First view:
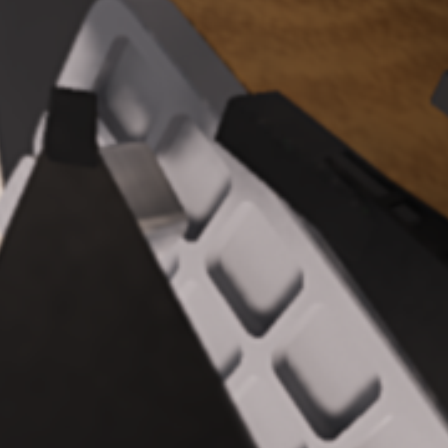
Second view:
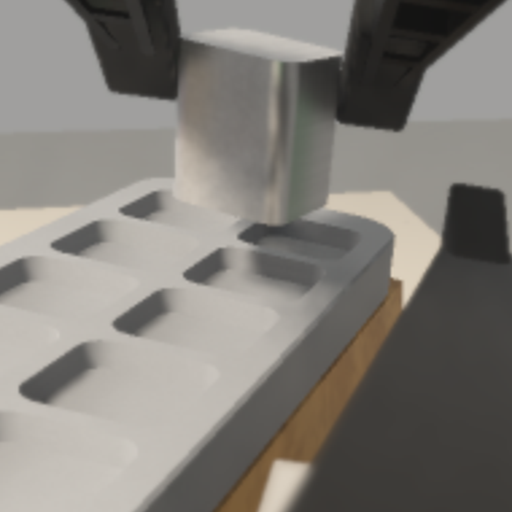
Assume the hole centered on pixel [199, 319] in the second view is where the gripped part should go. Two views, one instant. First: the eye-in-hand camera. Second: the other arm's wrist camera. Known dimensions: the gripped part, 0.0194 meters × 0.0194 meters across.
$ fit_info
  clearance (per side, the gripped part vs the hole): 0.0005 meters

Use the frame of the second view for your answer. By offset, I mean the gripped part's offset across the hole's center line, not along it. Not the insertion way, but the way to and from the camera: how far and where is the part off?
16.7 mm too far from the camera
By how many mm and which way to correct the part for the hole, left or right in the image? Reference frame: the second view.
7.1 mm left
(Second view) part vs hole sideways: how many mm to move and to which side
7.1 mm, left
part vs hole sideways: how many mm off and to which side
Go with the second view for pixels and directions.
7.1 mm, right
